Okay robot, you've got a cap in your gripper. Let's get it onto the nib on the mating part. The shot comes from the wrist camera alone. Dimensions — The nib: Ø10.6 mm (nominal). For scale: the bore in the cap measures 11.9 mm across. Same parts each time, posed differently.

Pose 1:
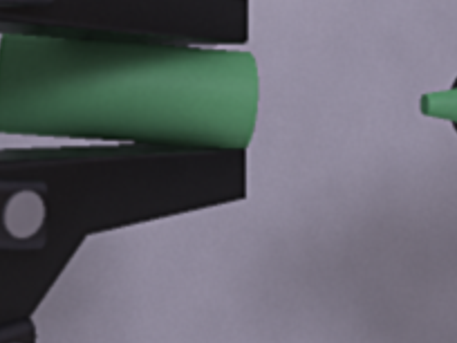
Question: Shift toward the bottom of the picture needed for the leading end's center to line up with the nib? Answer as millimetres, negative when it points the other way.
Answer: 0.0

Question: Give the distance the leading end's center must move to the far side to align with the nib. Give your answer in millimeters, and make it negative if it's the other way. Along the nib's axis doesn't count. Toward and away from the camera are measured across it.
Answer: -0.5
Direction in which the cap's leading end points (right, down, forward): [0.99, 0.09, 0.12]

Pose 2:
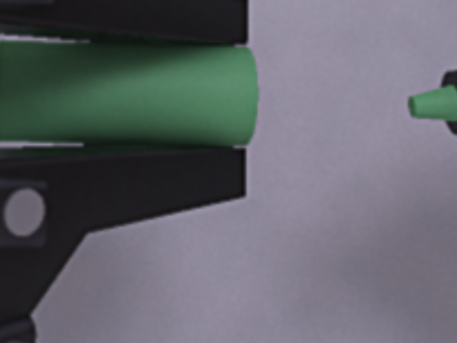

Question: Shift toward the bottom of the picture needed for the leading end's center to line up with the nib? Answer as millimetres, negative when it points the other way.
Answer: 3.7

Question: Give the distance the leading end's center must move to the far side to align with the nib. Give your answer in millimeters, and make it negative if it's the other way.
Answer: 1.2
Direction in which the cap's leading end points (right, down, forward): [0.99, 0.03, 0.13]

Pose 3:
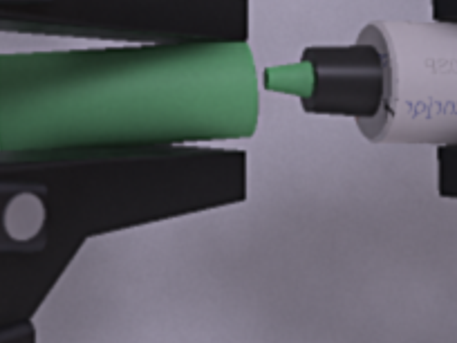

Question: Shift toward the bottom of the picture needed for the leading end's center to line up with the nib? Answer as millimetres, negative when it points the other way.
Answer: -1.4

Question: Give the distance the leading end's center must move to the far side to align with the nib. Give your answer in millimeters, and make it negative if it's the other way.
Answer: -0.7
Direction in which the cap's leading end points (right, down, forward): [0.99, -0.06, 0.13]

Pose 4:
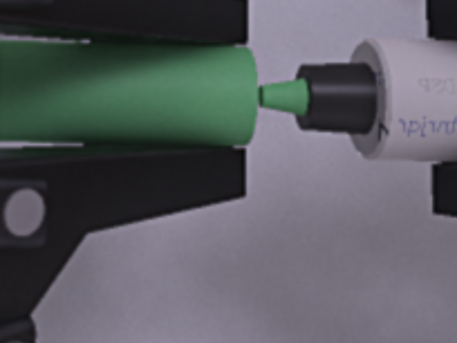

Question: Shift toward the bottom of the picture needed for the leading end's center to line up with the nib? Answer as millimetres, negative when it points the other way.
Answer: 0.0

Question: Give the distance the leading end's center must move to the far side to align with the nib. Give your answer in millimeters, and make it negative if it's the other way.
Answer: 0.0
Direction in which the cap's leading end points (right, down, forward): [0.99, 0.03, 0.13]

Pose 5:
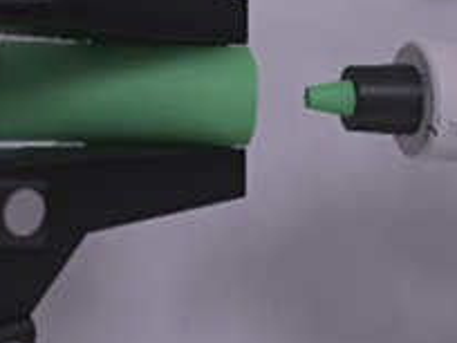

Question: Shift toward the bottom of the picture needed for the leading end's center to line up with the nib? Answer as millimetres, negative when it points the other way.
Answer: 0.0

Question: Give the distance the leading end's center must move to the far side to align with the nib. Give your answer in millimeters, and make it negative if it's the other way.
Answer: 0.0
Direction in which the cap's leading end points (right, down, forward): [0.99, 0.04, 0.12]

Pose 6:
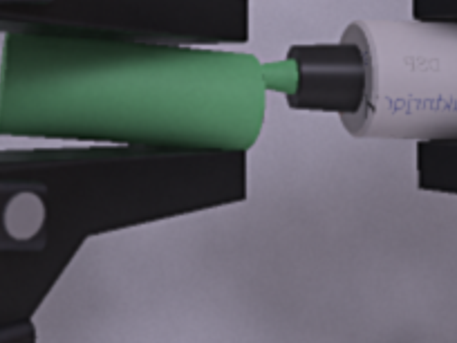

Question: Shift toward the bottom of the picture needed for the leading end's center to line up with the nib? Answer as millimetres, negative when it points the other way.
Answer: -3.9

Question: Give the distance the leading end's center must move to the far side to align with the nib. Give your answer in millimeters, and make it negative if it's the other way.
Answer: 2.8
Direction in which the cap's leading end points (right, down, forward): [0.96, 0.11, 0.26]
